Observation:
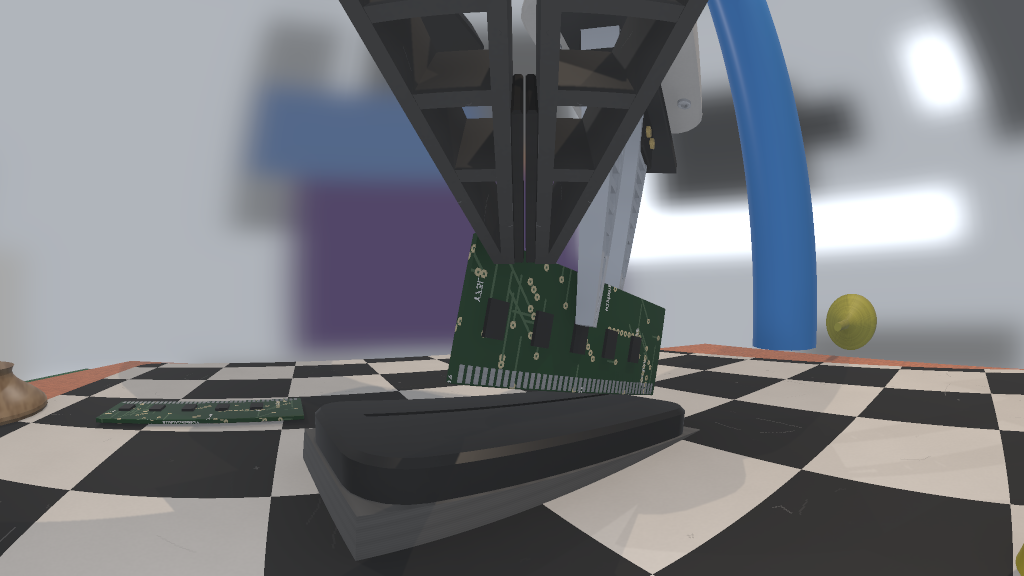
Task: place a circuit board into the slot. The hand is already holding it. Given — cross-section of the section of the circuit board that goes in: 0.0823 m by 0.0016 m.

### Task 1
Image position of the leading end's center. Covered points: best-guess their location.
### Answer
(578, 392)

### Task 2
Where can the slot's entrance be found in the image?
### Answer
(510, 405)

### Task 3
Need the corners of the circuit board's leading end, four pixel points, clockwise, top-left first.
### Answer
(453, 383), (646, 394), (650, 395), (458, 384)

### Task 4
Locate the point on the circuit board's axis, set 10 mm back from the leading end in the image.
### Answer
(585, 355)

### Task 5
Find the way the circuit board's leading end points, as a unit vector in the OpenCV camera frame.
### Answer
[-0.17, 0.98, -0.12]

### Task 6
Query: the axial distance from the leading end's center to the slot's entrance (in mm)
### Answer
6

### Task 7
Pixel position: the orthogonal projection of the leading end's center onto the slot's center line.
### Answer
(511, 385)

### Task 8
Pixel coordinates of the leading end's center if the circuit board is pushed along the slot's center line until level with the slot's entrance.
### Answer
(577, 413)

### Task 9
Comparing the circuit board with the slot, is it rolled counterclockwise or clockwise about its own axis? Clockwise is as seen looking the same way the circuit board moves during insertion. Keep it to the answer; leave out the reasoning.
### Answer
counterclockwise

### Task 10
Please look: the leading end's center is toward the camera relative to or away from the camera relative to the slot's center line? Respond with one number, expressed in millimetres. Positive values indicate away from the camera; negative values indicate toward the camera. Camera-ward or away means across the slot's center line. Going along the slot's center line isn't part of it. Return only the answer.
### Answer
-7

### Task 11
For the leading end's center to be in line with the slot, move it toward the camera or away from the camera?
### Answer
away

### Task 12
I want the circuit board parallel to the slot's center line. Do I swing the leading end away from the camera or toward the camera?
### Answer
away

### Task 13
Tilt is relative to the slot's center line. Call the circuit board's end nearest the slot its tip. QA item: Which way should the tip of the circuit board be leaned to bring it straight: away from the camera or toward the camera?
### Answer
The tip should be leaned 4° away from the camera.

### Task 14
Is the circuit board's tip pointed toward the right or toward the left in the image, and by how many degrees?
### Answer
Toward the left, 7°

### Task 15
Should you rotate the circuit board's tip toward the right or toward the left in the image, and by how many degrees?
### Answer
Toward the right, 7°

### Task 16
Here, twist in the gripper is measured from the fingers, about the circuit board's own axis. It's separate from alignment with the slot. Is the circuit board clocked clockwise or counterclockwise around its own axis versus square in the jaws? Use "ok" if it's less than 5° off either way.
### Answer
clockwise
